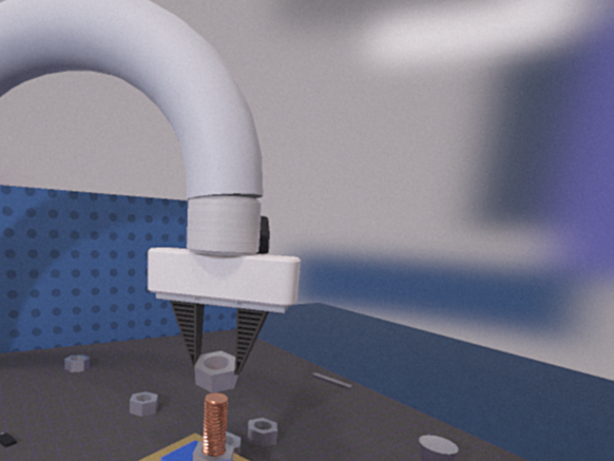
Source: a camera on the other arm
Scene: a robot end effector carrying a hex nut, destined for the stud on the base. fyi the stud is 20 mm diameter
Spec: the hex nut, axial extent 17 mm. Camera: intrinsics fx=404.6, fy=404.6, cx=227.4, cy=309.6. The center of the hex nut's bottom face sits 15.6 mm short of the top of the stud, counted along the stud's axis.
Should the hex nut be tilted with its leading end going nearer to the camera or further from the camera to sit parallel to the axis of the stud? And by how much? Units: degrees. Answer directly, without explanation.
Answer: 13 deg nearer

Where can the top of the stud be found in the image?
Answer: x=216, y=397

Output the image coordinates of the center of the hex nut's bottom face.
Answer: x=217, y=379

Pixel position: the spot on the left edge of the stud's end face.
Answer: x=205, y=397

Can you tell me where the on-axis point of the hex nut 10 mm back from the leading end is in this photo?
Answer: x=216, y=369

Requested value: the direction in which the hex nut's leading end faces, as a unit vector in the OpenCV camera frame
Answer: [0.02, 0.90, 0.43]

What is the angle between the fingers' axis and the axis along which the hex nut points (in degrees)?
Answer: 14

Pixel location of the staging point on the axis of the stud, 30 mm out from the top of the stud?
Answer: x=218, y=363

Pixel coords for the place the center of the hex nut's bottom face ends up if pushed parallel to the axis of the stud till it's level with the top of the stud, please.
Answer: x=216, y=397

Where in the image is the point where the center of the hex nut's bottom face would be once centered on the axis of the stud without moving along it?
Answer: x=217, y=379
